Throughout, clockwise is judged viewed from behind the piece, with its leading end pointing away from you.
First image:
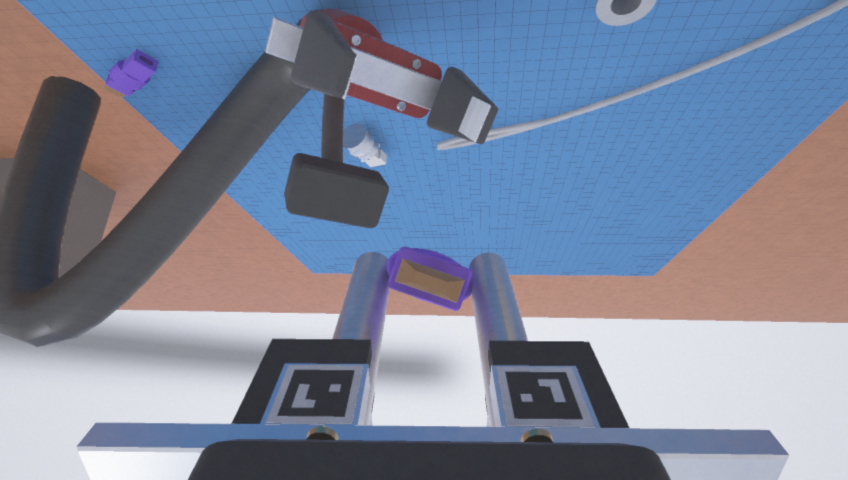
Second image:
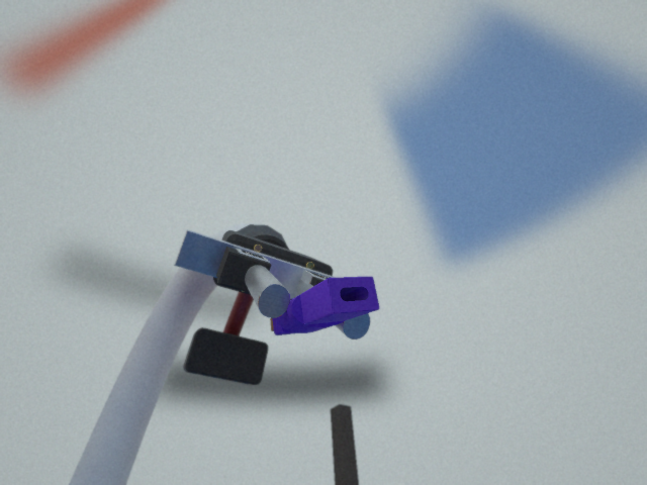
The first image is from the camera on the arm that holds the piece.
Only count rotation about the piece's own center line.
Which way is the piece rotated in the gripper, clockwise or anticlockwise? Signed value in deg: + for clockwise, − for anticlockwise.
+18.8

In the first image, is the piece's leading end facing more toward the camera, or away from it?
Away

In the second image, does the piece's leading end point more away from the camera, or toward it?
Toward
